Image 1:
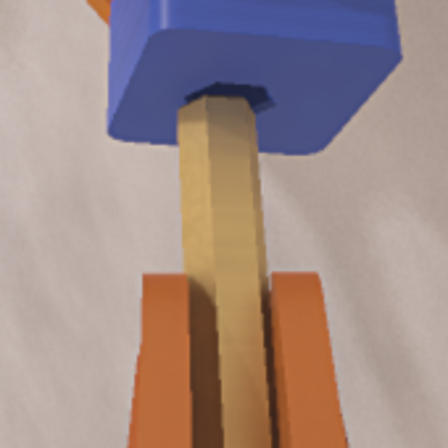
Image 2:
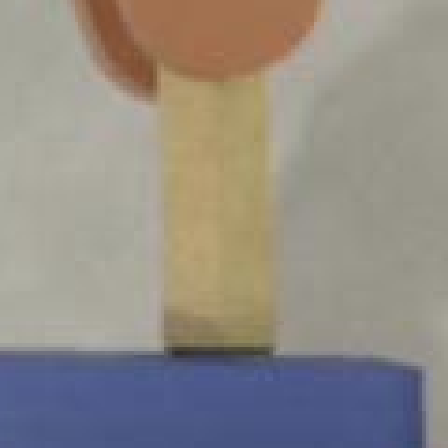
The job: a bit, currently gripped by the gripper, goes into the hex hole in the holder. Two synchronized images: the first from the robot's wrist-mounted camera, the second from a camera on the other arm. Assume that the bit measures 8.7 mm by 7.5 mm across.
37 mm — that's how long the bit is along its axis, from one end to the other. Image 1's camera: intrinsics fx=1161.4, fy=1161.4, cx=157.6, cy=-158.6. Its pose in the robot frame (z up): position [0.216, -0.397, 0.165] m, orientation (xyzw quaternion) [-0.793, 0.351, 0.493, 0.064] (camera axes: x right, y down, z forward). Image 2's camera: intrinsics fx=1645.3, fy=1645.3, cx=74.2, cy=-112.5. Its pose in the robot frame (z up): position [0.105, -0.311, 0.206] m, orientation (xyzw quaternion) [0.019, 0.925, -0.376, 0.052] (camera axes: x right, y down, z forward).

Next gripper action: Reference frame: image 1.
Shift the bit 1.6 mm right and 1.1 mm towards the camera. Then slide it straight in.
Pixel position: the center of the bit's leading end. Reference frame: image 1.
(216, 108)
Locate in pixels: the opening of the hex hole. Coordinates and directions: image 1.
(230, 101)
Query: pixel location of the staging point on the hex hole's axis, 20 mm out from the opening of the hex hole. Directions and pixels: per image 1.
(237, 294)
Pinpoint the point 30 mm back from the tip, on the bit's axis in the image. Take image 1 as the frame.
(234, 410)
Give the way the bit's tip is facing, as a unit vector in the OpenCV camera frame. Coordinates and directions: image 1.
[-0.03, -0.80, 0.60]
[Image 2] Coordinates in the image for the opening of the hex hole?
(196, 358)
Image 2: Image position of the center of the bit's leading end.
(219, 355)
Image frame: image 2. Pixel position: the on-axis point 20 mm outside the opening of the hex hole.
(196, 68)
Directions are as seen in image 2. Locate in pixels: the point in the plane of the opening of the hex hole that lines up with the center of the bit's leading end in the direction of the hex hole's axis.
(219, 359)
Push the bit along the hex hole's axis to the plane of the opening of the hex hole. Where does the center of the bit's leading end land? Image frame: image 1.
(216, 105)
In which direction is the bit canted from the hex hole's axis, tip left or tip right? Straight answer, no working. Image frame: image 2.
Right
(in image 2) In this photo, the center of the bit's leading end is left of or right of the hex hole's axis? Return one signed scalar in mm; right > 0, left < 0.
+1.5
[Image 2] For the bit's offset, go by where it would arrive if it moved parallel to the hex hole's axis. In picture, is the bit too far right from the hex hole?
Yes
